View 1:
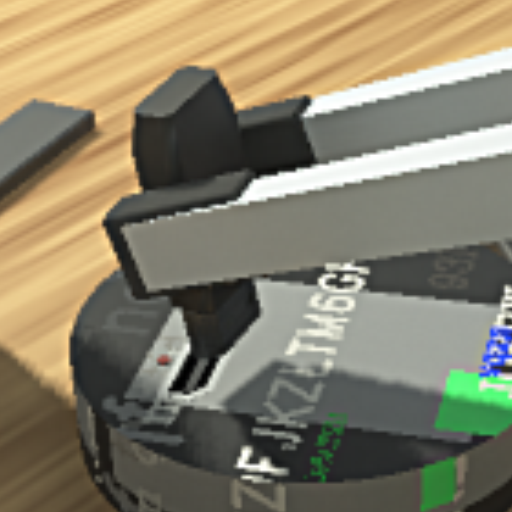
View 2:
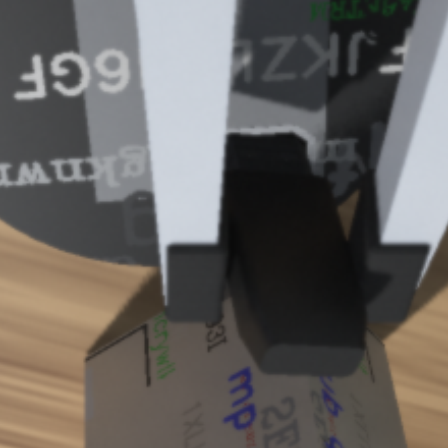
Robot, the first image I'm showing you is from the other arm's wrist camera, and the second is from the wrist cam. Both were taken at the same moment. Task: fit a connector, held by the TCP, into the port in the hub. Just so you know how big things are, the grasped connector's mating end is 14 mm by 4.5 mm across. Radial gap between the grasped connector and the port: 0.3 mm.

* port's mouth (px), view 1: (198, 365)
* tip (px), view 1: (231, 332)
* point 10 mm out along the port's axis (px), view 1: (194, 308)
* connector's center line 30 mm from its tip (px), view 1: (189, 152)
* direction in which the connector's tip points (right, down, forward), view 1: [0.17, 0.79, 0.58]
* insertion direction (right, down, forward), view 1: [0.03, 0.83, 0.56]
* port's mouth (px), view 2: (259, 147)
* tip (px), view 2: (259, 145)
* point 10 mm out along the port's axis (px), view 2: (265, 189)
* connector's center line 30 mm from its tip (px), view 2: (298, 305)
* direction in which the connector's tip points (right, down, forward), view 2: [-0.13, -0.78, 0.62]
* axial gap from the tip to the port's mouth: 6 mm
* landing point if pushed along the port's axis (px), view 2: (255, 119)
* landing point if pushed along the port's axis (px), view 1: (233, 367)
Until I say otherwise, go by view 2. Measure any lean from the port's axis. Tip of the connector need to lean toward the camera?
No
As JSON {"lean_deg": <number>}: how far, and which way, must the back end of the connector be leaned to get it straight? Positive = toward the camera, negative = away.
{"lean_deg": 7.6}
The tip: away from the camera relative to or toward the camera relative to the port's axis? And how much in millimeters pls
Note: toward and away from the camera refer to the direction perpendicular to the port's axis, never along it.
toward, 5 mm
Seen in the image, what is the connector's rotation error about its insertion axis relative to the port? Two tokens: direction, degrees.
clockwise 16.0
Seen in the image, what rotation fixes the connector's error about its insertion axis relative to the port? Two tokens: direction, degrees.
anticlockwise 16.0
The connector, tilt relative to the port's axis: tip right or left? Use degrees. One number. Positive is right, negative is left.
-3.5
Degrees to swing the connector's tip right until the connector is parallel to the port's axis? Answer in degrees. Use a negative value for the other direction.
3.5
